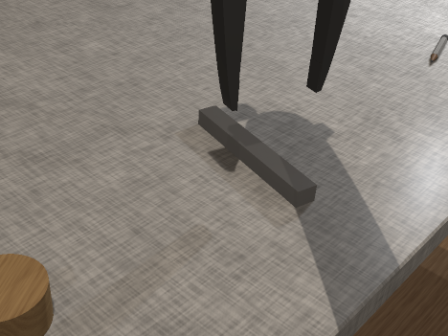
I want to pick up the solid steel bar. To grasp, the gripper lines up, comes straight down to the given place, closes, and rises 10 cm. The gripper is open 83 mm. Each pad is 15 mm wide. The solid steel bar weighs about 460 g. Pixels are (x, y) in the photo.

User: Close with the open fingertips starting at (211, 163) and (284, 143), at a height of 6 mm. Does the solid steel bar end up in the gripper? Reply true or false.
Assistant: true
